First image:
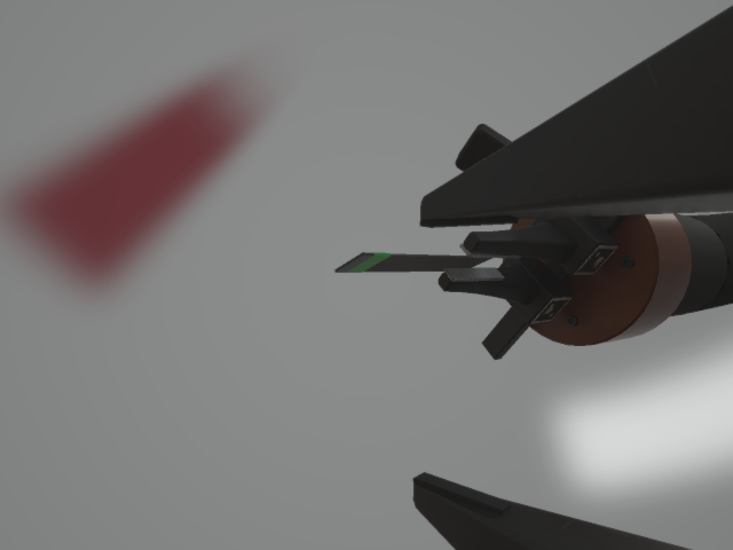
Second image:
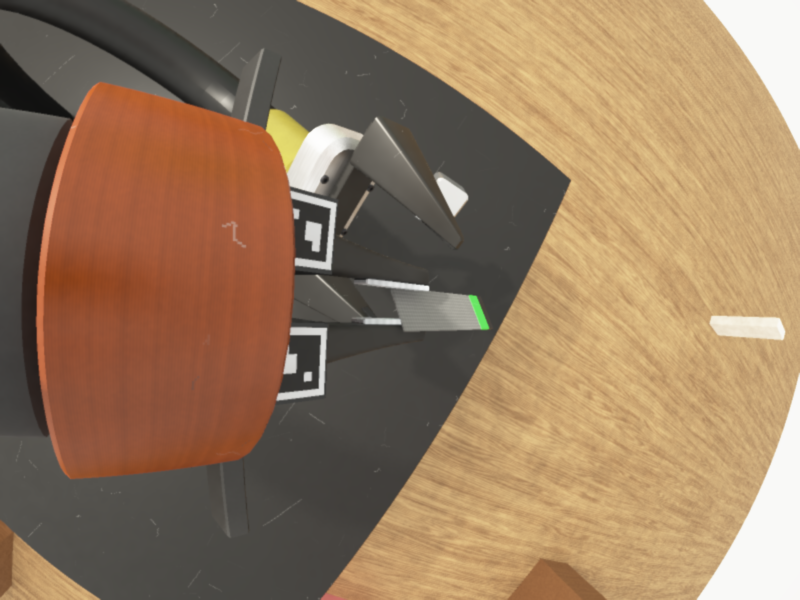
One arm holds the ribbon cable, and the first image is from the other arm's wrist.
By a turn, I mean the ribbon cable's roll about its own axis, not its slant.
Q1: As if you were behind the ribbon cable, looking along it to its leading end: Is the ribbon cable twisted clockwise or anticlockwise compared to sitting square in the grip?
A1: Anticlockwise
